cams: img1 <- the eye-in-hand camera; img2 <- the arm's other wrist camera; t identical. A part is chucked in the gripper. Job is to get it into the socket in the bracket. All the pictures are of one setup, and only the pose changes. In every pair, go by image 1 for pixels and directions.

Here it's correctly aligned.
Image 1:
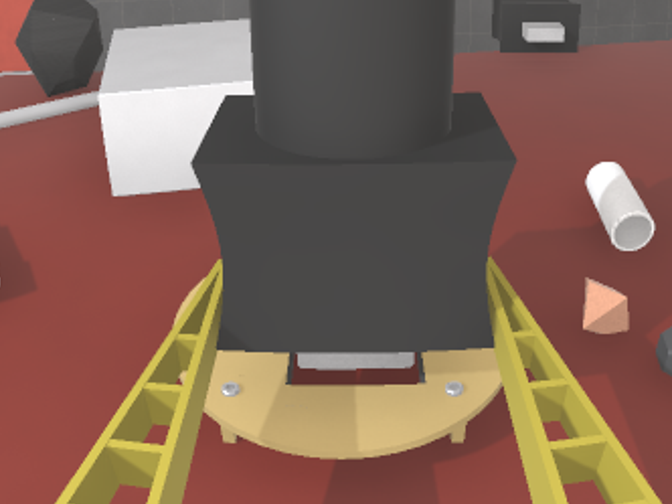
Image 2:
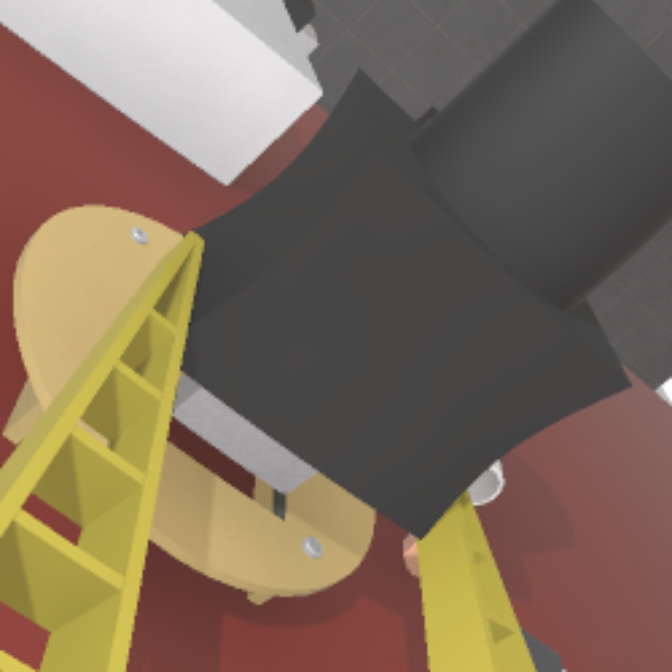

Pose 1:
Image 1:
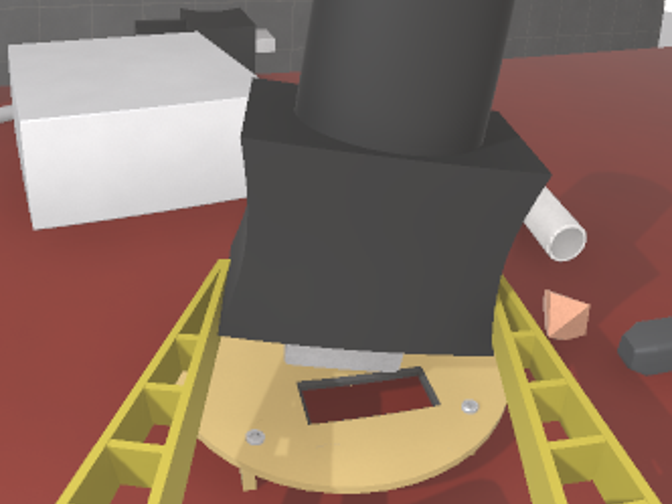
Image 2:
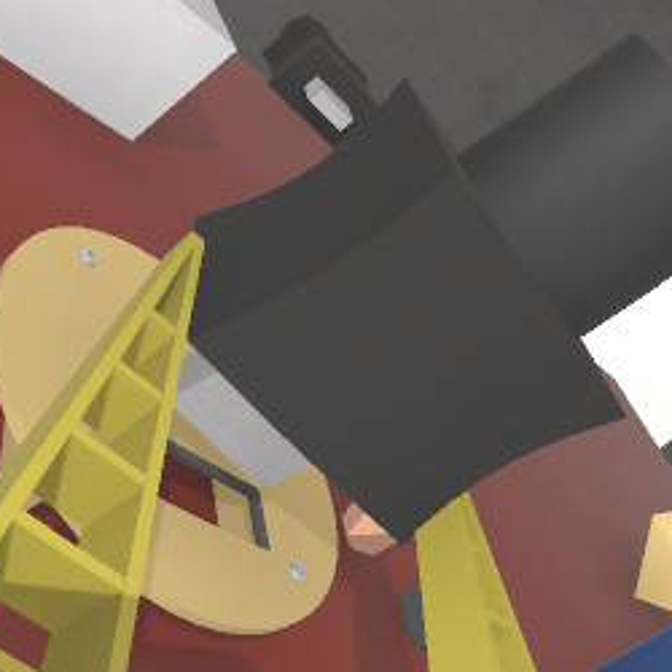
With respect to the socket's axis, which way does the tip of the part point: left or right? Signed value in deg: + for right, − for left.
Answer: -6
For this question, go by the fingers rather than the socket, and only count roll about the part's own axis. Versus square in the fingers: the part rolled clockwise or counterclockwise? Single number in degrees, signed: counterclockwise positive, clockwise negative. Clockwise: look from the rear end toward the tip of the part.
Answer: +5
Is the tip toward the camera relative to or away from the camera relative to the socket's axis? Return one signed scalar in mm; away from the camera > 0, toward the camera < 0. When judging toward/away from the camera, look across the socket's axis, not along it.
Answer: +2.3
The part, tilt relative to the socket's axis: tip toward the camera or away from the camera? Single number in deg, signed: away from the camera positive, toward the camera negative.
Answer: -2
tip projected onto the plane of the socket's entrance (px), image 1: x=337, y=385

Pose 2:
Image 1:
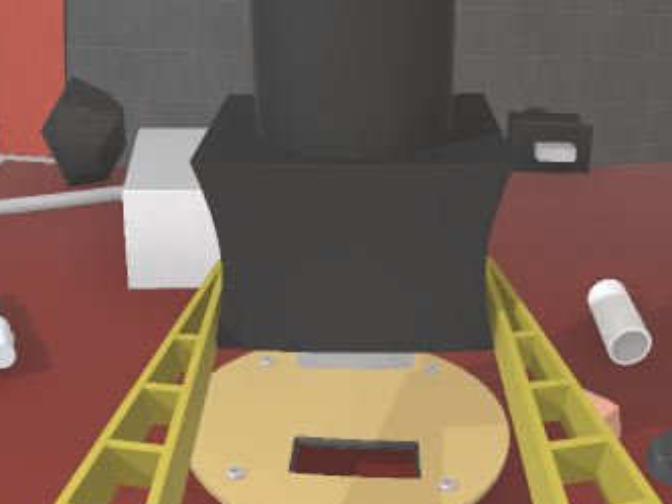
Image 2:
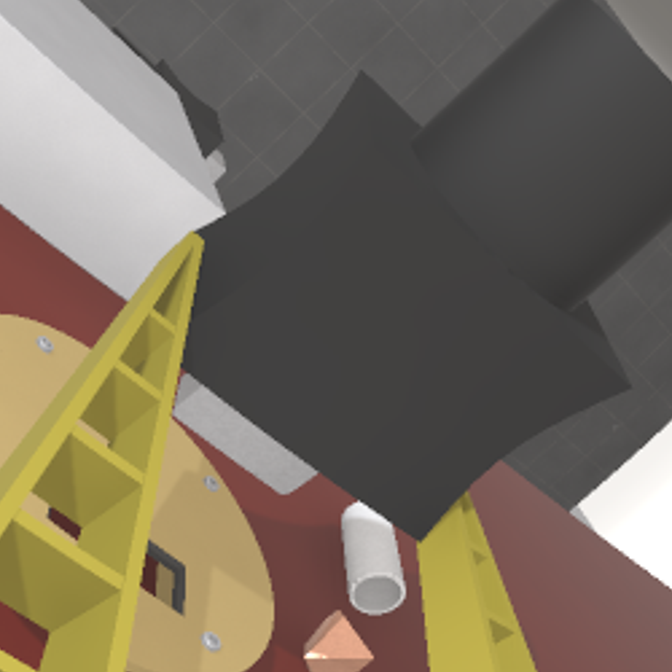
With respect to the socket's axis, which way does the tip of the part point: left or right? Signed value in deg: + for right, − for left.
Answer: +2
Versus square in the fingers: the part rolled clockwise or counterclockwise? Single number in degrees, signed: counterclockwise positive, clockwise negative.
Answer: -1
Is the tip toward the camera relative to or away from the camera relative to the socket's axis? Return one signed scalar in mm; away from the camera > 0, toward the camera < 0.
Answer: +3.7
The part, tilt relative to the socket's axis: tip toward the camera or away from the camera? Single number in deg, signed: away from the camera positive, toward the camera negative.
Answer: +10
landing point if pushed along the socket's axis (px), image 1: x=351, y=448
